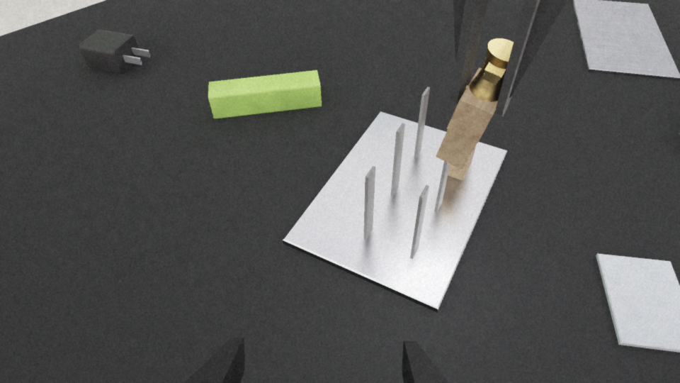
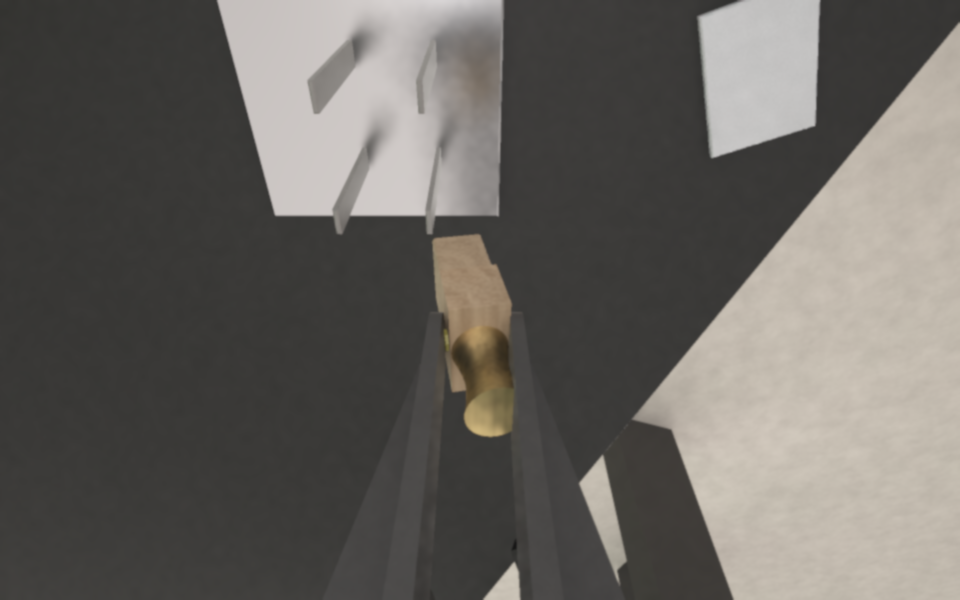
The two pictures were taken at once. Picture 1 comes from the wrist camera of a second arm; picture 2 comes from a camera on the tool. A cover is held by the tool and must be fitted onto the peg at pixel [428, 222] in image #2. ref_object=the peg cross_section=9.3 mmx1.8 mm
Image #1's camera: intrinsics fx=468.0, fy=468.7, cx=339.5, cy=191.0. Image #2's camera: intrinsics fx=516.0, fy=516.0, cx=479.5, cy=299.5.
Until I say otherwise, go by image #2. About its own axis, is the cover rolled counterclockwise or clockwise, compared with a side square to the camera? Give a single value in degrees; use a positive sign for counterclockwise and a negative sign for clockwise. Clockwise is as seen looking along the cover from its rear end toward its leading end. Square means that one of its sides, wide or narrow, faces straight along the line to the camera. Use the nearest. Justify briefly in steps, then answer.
Across its leading end, its midline runs from (434, 270) to (480, 265)
Square to the camera, that would run from (435, 274) to (480, 261)
So it's rolled about 11° clockwise
Answer: -11
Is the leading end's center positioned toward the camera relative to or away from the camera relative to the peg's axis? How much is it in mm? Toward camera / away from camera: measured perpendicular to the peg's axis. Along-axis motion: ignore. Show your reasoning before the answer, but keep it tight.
Image #2: leading end at (457, 268), peg at (428, 222)
Image #1: leading end at (456, 149), peg at (424, 190)
Let g be the gap along the axis, d the offset away from image #2's camera, and s the offset to the right in image #2
s ≈ 10.1 mm
In image #2 it looks 11.0 mm out along the axis: 0.49 g + 0.87 d - 0.05 s = 11.0
In image #1 it looks 20.5 mm out along the axis: 0.68 g - 0.67 d - 0.28 s = 20.5
Solving: g = 30.4 mm, d = -3.9 mm
Answer: toward, 3.9 mm
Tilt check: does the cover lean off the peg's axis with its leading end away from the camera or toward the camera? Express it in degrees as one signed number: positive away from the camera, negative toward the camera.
+2
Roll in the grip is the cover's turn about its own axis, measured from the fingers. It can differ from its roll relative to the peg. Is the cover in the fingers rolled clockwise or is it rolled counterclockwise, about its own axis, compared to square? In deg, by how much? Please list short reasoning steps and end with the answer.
Across its leading end, its midline runs from (434, 270) to (480, 265)
Square in the fingers, that would run from (434, 270) to (480, 265)
So it's rolled about 0°
Answer: 0°
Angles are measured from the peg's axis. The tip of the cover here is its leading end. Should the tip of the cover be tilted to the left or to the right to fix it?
The tip should be tilted to the right.
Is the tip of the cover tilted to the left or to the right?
The tip is tilted to the left.
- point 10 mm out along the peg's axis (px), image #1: (426, 176)
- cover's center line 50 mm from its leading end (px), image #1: (502, 56)
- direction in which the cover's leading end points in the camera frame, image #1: [-0.14, 0.61, 0.78]
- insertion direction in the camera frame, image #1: [0.02, 0.67, 0.74]
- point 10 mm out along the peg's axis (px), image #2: (426, 238)
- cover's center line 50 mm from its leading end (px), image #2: (494, 401)
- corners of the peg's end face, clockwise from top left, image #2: (425, 210), (430, 210), (431, 234), (427, 234)
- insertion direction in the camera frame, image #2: [0.00, -0.61, 0.79]
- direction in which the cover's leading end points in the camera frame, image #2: [-0.18, -0.59, 0.79]
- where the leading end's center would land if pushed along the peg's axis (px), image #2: (460, 215)
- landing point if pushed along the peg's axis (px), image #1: (446, 194)
